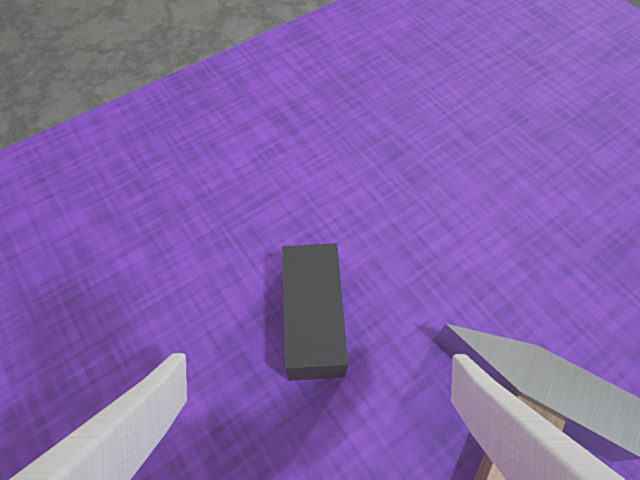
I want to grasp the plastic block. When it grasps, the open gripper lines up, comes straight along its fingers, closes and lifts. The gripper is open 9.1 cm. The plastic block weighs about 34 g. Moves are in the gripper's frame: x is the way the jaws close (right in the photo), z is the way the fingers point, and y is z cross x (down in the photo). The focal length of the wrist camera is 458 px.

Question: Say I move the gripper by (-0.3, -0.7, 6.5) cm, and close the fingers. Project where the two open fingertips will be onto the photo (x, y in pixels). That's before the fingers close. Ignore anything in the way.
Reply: (219, 308) and (408, 308)

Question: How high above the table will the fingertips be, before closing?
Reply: 0.9 cm

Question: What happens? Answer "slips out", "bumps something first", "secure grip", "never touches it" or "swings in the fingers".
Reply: secure grip

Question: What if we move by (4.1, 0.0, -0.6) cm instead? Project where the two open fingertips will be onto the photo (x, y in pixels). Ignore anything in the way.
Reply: (305, 386) and (582, 387)

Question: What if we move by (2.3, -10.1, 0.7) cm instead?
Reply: (251, 78) and (524, 79)

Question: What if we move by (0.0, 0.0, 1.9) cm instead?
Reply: (200, 357) and (437, 358)

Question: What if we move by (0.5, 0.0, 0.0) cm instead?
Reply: (199, 378) and (465, 379)
